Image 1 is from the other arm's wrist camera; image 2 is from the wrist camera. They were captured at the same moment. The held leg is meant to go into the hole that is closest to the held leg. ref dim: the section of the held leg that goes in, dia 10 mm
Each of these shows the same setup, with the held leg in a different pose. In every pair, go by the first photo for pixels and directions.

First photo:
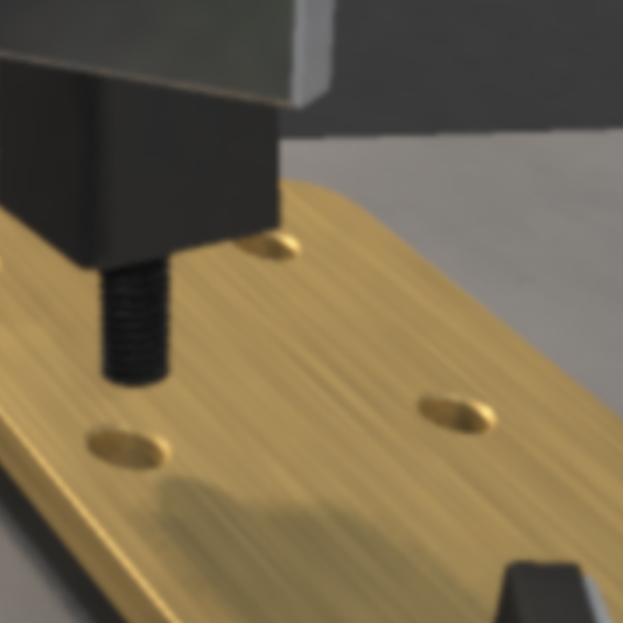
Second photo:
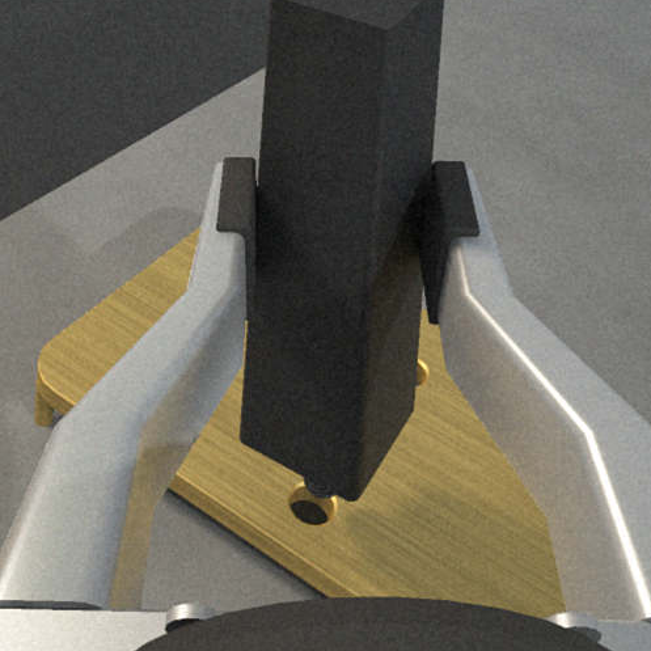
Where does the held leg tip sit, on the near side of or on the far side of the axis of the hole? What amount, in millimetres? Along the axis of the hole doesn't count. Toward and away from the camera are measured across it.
Near side, 2 mm

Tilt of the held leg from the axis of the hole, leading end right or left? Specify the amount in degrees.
Right, 11.4 degrees

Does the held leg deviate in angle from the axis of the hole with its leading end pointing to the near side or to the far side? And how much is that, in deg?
Near side, 0.4 degrees

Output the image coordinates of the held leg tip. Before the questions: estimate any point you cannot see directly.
[135, 373]

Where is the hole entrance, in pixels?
[127, 446]

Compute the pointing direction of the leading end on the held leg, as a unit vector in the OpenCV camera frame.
[0.03, 0.82, 0.57]

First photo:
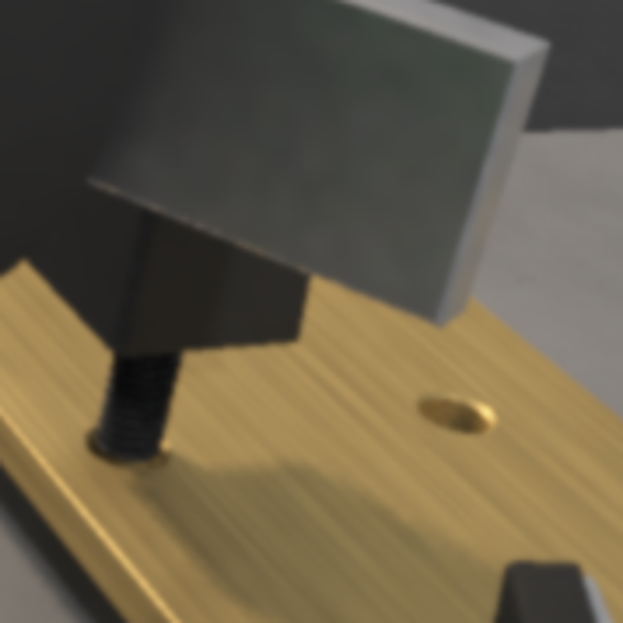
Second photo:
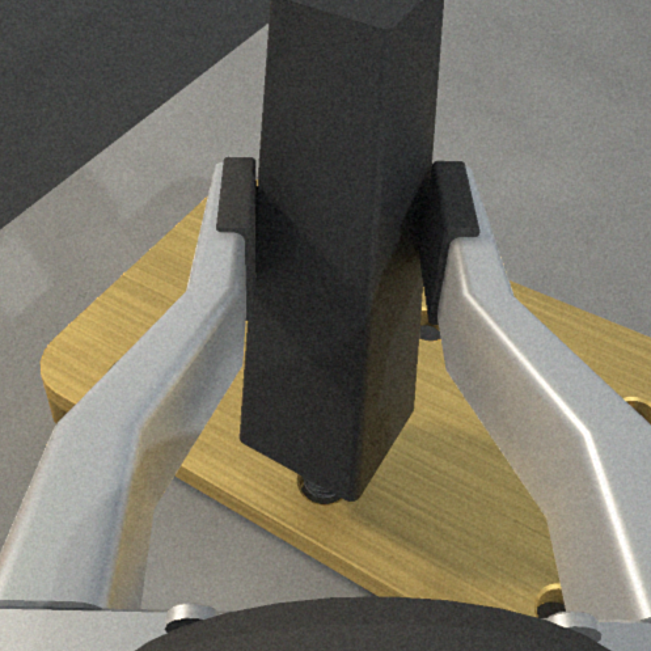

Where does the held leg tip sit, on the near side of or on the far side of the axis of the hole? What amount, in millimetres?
0 mm

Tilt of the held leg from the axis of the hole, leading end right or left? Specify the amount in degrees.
0.0 degrees

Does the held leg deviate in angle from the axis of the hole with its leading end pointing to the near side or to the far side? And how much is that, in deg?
0.0 degrees

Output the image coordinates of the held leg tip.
[127, 445]

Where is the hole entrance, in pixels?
[127, 446]

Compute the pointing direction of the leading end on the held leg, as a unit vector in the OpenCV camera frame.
[-0.16, 0.79, 0.59]

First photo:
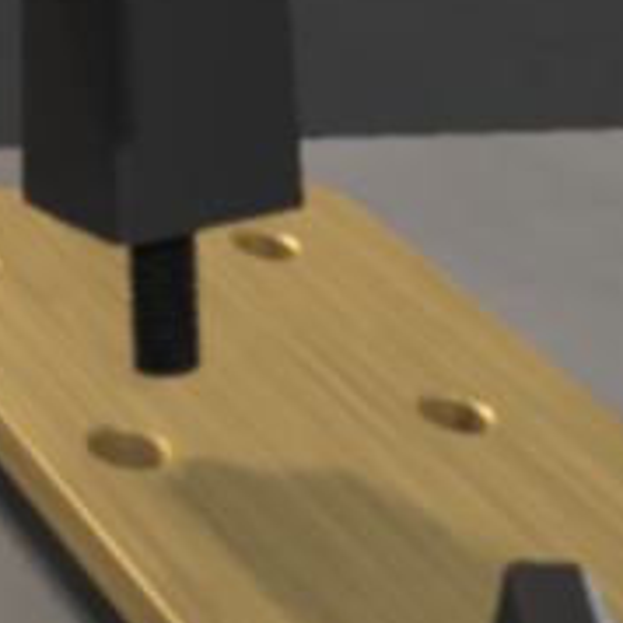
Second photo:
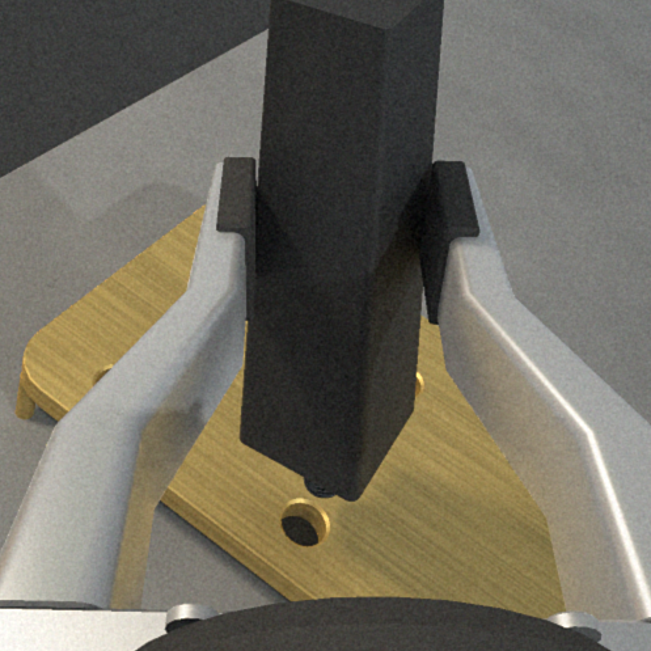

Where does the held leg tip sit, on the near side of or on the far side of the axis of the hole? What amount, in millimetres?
Far side, 4 mm

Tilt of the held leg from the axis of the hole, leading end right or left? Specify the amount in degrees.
Right, 14.3 degrees

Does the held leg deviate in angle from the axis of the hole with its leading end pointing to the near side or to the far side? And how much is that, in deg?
Near side, 6.0 degrees

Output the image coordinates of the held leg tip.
[166, 366]

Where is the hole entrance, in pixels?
[127, 446]

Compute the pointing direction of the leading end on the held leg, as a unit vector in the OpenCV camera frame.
[0.07, 0.88, 0.48]

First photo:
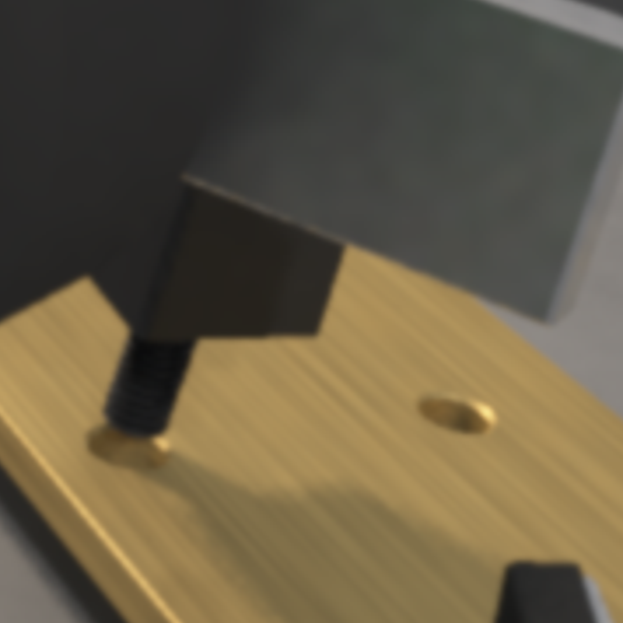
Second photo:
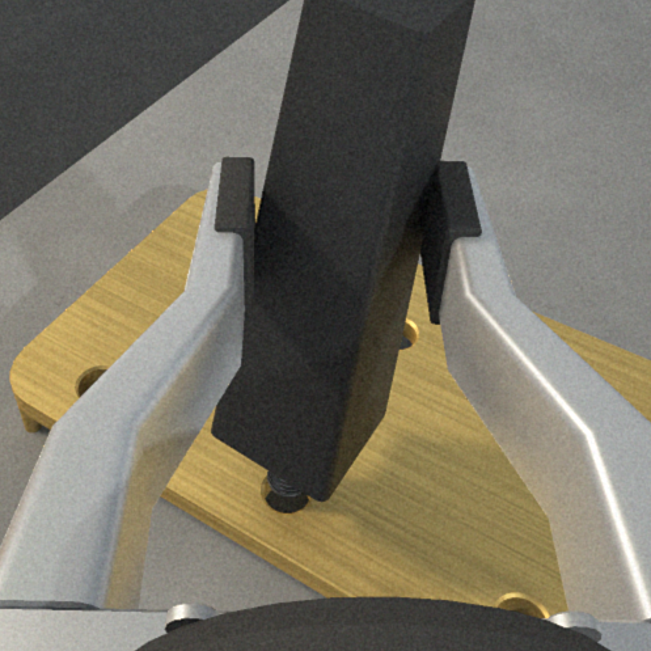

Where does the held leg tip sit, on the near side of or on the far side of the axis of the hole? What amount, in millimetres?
0 mm

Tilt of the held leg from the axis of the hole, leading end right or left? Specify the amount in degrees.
Left, 5.6 degrees

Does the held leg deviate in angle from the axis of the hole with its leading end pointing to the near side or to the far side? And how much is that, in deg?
Far side, 2.5 degrees

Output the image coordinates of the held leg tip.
[134, 421]

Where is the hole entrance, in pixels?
[127, 446]

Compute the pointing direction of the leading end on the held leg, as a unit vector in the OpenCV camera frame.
[-0.25, 0.74, 0.62]

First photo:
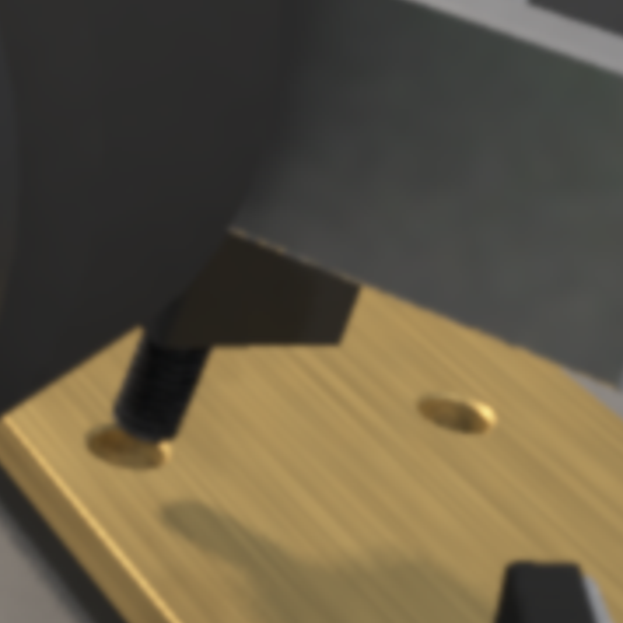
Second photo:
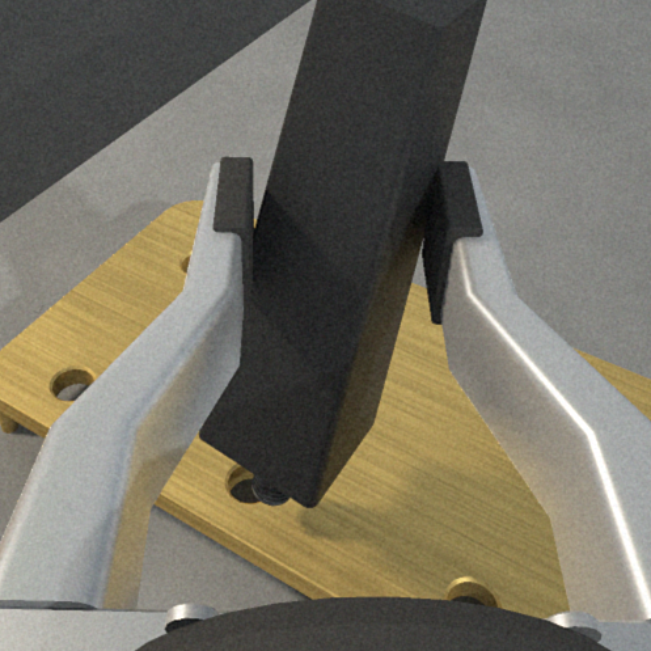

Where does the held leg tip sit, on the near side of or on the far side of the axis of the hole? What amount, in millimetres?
Near side, 10 mm

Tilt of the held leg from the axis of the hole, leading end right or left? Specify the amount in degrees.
Left, 7.7 degrees

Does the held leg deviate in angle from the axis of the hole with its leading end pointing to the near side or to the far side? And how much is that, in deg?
Far side, 4.2 degrees

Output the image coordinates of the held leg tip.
[144, 423]

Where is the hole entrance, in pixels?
[127, 446]

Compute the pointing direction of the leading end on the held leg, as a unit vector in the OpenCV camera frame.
[-0.28, 0.71, 0.64]

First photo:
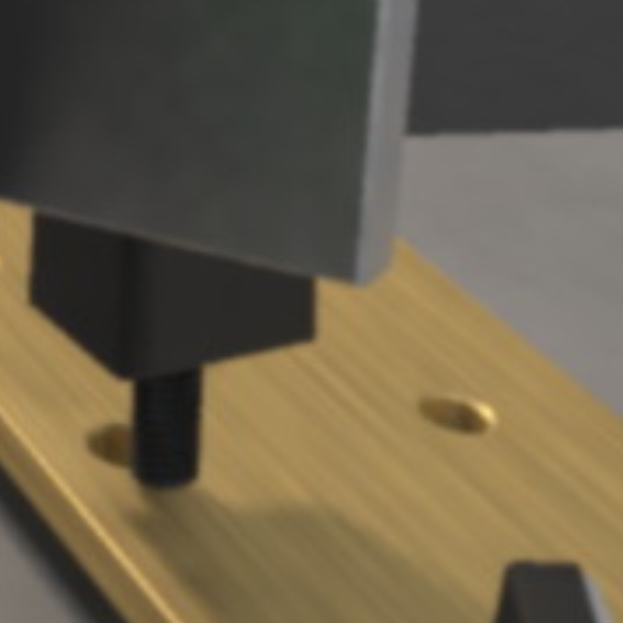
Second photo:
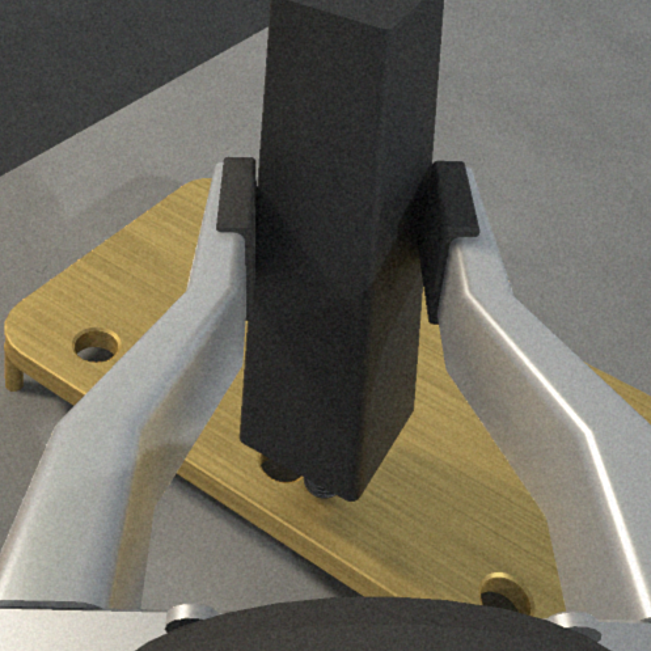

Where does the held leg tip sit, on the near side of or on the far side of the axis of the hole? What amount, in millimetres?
Near side, 9 mm

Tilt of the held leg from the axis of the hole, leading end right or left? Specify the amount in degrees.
Right, 10.2 degrees

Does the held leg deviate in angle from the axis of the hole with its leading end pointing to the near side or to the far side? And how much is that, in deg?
Near side, 0.4 degrees

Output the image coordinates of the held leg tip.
[164, 474]

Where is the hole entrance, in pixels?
[127, 446]

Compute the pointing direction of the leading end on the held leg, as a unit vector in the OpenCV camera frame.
[0.01, 0.82, 0.57]
